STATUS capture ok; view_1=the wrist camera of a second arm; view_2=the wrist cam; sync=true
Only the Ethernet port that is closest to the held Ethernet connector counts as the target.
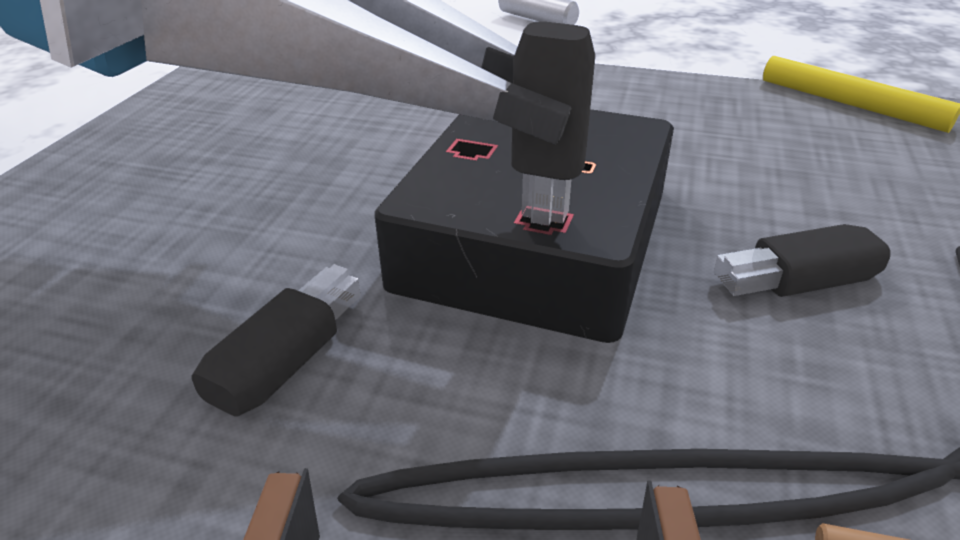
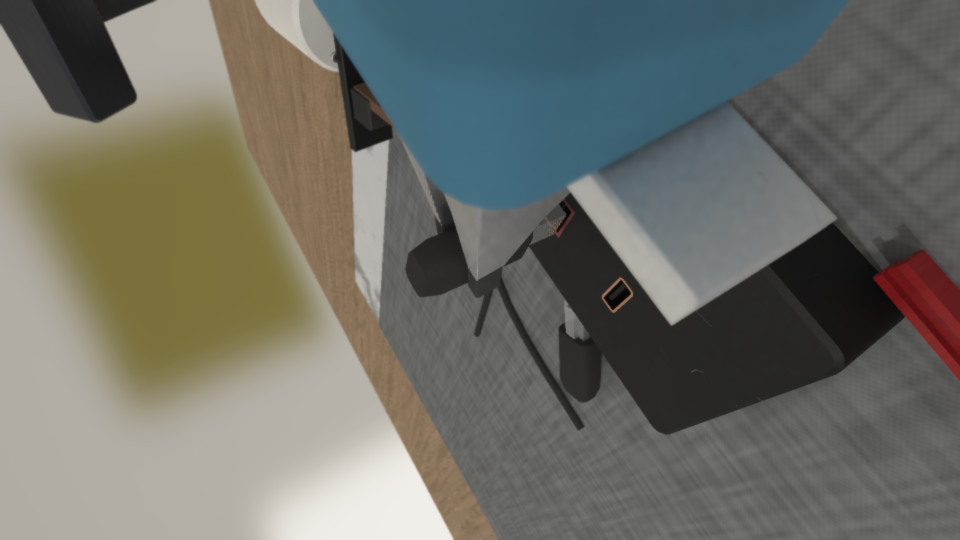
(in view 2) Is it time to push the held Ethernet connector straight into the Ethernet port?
Yes. It's lined up and straight, so guide it straight in.
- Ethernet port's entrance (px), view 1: [544, 218]
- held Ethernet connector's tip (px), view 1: [545, 213]
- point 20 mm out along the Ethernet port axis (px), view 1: [547, 154]
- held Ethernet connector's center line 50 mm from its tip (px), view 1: [556, 32]
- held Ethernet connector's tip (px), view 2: [554, 216]
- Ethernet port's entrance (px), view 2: [558, 214]
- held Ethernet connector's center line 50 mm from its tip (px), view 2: [416, 274]
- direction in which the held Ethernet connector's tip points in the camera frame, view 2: [0.83, -0.37, 0.41]
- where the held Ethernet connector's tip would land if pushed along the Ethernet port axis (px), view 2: [558, 215]
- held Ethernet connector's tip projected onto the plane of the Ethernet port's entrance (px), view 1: [544, 218]
